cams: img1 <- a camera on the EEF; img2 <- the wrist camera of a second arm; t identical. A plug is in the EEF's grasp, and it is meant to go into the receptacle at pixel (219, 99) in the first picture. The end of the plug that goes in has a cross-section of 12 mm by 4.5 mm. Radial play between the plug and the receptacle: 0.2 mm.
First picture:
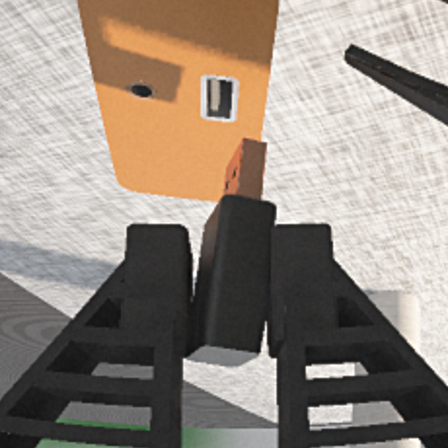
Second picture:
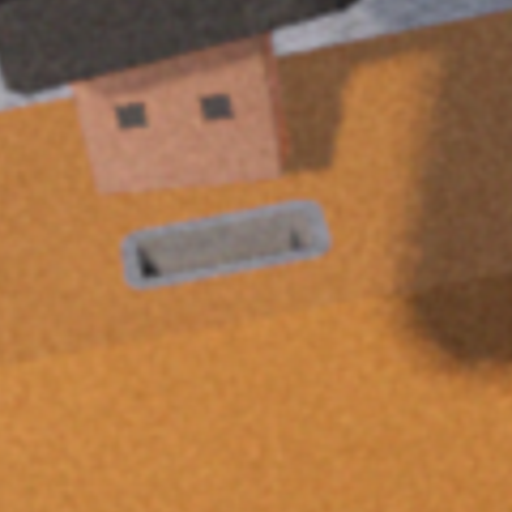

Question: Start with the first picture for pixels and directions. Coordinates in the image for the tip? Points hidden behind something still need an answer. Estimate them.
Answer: (246, 154)
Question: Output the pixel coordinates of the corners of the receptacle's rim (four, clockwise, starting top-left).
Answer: (206, 78), (233, 80), (230, 118), (206, 116)
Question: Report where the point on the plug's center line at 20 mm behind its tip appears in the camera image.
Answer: (233, 257)
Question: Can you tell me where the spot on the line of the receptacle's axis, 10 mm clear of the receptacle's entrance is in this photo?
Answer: (213, 143)
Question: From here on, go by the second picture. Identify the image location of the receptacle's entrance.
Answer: (223, 244)
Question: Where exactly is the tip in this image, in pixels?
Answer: (193, 169)
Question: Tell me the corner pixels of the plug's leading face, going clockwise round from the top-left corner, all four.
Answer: (106, 158), (289, 141), (284, 181), (96, 197)
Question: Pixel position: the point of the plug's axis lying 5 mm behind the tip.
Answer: (179, 101)
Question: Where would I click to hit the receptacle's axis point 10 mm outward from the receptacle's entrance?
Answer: (204, 125)
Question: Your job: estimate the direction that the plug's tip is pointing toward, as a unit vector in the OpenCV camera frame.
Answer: [0.22, 0.75, 0.63]
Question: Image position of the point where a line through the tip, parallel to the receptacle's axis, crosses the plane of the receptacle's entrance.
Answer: (215, 300)
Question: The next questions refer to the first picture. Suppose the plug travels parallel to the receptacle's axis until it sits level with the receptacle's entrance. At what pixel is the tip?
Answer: (250, 106)
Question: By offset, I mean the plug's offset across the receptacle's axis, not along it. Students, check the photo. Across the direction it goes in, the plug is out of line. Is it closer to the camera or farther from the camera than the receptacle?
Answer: Farther
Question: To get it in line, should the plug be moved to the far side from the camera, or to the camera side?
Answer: To the camera side, 1.2 mm.
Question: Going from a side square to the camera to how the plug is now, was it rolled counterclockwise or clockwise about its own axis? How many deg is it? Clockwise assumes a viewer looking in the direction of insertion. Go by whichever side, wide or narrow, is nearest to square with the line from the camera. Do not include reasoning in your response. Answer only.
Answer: 12° clockwise
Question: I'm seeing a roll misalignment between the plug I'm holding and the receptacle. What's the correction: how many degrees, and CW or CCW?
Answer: 13° CCW
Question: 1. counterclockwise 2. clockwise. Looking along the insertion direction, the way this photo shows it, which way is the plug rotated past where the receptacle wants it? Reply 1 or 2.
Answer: 2
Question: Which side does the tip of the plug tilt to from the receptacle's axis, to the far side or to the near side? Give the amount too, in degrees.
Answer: 1° to the near side
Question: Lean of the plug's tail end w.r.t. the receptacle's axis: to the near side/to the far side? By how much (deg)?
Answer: 1° to the far side
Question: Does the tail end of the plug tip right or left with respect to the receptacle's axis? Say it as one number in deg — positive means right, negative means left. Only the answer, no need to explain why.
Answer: -1
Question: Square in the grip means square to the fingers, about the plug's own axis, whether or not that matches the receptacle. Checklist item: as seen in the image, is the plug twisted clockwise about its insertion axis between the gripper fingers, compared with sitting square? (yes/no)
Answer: Yes
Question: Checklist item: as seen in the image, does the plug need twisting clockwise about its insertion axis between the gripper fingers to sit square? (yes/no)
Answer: No
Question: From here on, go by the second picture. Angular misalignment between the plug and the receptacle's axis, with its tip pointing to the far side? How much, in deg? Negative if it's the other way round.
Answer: -1
